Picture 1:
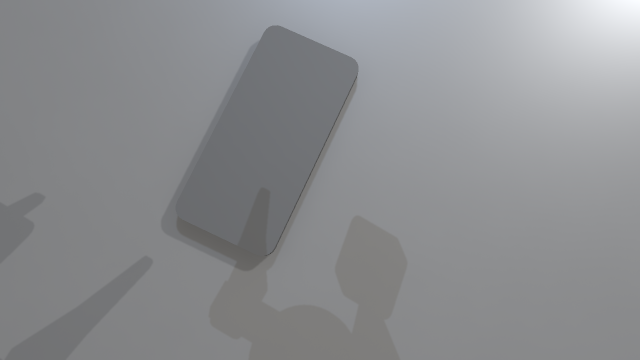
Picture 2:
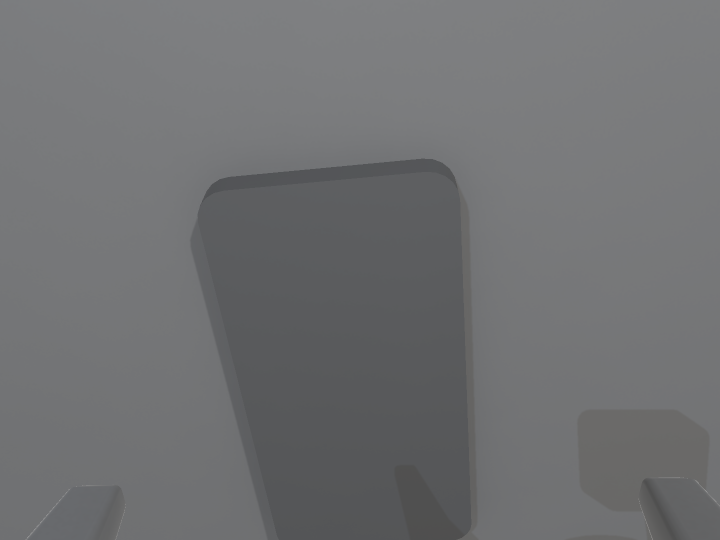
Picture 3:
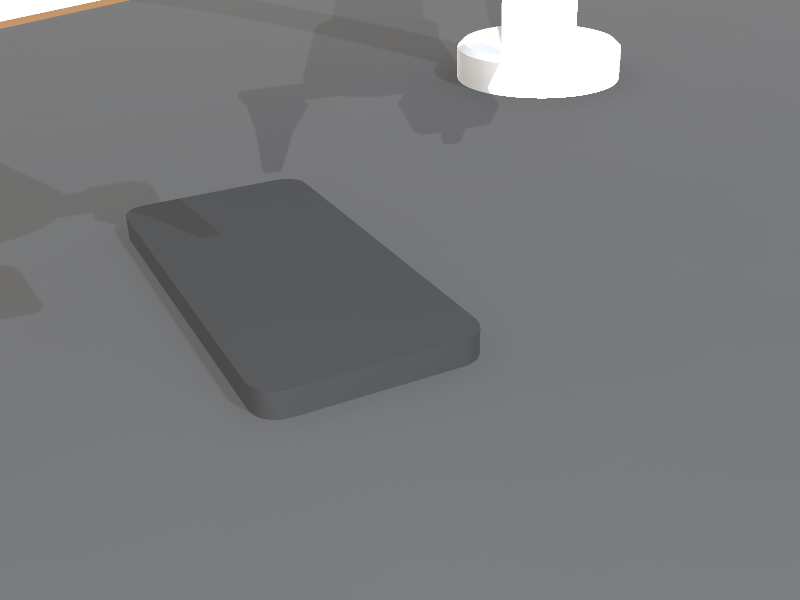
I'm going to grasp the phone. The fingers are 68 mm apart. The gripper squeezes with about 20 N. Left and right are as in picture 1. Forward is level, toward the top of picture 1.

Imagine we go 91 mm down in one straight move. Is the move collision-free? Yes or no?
Yes
